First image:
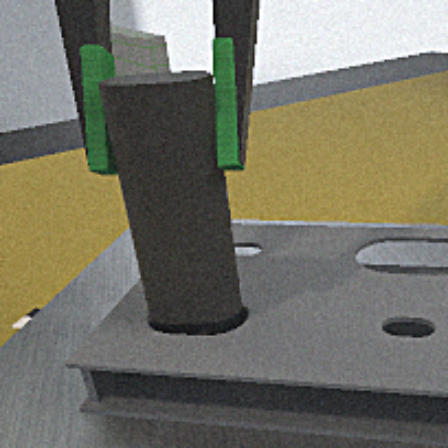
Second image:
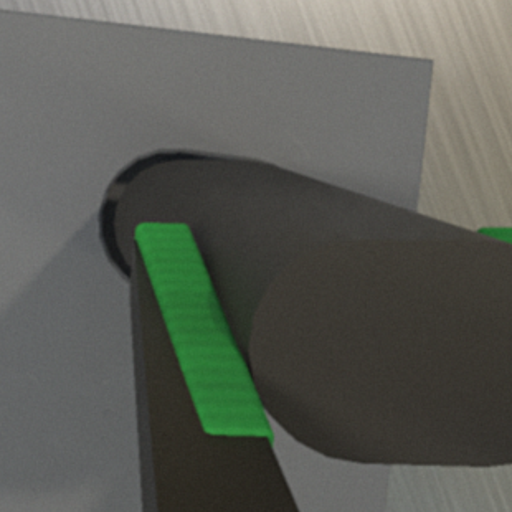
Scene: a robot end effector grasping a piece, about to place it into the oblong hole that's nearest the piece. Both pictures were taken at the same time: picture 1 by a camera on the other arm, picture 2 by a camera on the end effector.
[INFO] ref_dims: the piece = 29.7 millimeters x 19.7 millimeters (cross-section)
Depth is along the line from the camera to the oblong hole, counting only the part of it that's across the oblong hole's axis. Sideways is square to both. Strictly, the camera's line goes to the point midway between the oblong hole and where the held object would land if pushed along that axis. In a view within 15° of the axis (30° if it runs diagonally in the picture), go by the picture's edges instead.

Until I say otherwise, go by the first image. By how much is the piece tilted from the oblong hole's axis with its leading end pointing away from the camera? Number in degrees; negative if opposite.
-2
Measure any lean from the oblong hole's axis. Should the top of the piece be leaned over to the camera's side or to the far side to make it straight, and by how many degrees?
To the camera's side, 2 degrees.
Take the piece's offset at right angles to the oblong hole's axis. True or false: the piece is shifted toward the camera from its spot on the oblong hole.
True
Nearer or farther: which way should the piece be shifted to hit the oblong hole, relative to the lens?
Farther
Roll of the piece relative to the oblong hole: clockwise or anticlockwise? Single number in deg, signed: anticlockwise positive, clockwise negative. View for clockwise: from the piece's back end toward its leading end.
7
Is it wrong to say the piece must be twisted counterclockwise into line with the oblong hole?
Yes
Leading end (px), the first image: (195, 308)
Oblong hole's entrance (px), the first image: (198, 315)
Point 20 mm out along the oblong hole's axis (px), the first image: (188, 258)
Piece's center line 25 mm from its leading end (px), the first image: (182, 233)
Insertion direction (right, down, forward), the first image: [0.05, 0.83, 0.55]
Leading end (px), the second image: (214, 225)
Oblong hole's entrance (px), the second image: (208, 228)
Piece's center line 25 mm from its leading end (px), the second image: (267, 257)
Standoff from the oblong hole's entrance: 3.0 mm
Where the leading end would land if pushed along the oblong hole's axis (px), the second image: (209, 223)
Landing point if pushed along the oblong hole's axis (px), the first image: (197, 316)
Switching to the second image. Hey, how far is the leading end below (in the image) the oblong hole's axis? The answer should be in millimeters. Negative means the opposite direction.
-0.8
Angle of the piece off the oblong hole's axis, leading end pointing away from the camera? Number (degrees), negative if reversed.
-1
